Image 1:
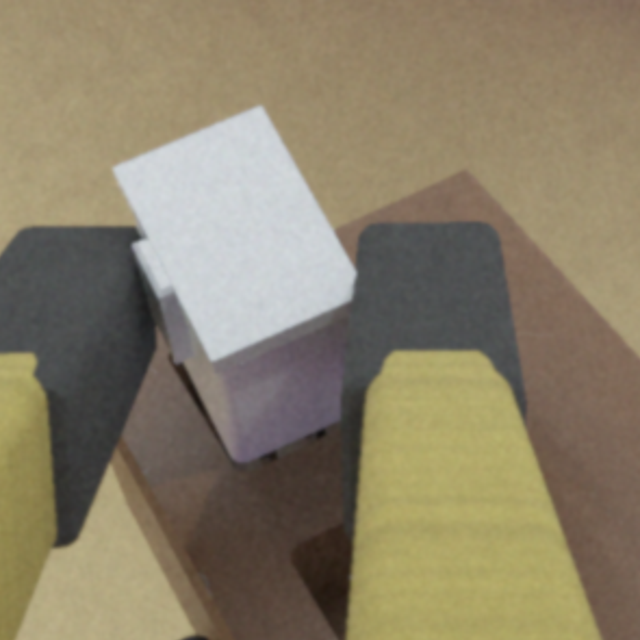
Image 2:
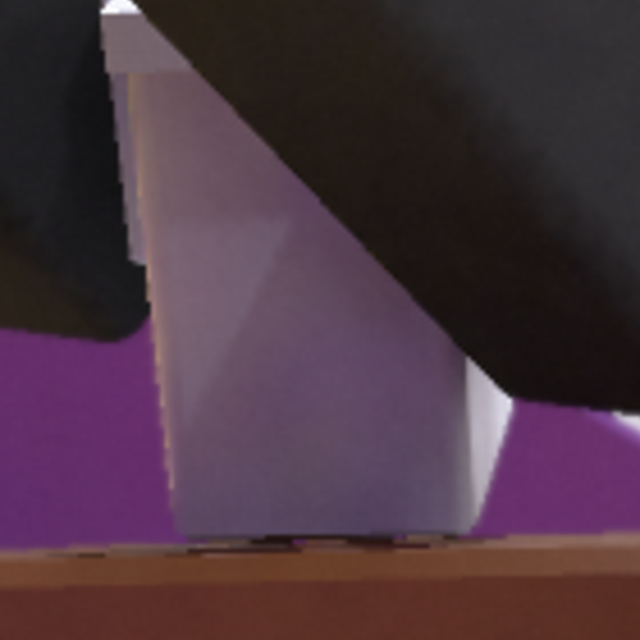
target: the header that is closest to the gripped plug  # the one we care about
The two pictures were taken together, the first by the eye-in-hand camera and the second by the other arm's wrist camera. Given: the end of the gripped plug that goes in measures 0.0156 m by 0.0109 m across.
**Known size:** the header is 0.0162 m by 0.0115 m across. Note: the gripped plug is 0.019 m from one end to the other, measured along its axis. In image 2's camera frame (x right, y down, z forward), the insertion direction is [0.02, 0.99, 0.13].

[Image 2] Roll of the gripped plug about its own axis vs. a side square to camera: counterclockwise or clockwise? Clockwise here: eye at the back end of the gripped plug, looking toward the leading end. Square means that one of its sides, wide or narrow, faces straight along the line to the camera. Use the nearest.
clockwise
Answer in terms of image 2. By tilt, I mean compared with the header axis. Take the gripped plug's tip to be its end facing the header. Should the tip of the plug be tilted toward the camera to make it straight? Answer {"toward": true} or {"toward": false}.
{"toward": true}
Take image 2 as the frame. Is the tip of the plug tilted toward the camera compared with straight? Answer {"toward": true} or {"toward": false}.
{"toward": false}
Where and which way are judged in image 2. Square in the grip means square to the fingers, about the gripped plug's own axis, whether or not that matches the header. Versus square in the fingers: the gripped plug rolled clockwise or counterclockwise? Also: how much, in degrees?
counterclockwise, 27°
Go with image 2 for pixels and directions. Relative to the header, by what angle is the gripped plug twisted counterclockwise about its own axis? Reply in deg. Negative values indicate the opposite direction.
-1
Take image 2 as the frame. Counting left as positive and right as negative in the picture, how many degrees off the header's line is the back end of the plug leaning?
3°
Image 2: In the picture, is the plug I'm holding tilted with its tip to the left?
No
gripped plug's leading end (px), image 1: [259, 357]
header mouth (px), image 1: [265, 380]
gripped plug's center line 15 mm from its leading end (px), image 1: [242, 258]
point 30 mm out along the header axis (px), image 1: [172, 74]
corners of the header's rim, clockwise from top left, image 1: [163, 351], [290, 292], [375, 412], [239, 477]
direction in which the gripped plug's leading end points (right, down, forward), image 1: [0.05, 0.48, 0.88]
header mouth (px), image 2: [352, 542]
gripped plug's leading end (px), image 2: [351, 471]
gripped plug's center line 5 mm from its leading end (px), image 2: [339, 341]
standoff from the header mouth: 3 mm
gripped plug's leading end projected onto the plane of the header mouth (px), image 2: [353, 542]
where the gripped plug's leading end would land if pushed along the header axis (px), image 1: [266, 380]
